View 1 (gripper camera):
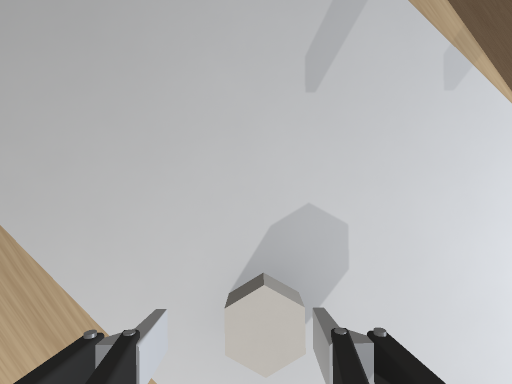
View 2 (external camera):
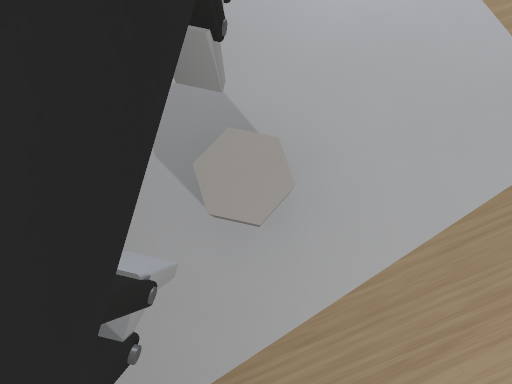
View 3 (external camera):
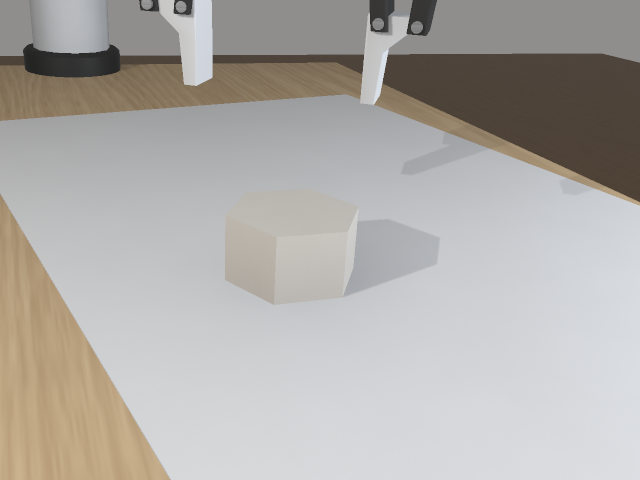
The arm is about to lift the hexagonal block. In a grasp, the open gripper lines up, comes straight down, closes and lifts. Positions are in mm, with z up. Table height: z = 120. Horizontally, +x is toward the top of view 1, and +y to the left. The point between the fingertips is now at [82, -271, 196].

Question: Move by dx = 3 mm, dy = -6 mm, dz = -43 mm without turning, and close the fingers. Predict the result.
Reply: The fingers miss it, and close on air.
